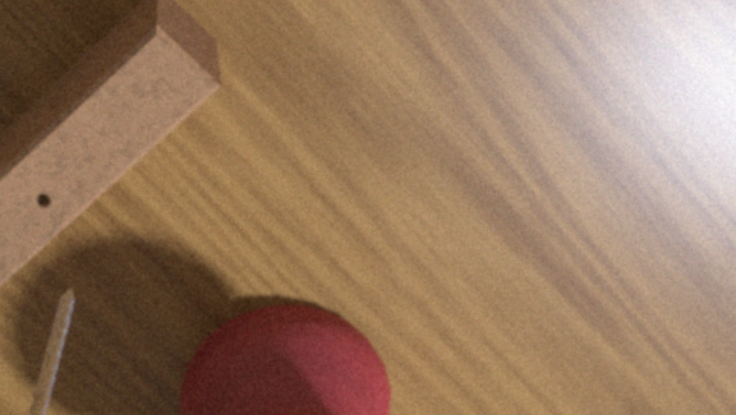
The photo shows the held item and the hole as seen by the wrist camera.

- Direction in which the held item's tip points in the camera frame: [0.00, -0.32, 0.95]
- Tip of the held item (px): (70, 288)
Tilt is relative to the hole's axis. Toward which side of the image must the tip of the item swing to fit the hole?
Left
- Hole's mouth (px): (42, 200)
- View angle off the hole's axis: 29.0°
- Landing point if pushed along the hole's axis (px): (83, 213)
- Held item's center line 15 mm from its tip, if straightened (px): (60, 347)
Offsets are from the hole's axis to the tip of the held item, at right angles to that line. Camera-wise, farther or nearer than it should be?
Farther
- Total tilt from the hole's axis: 3.2°
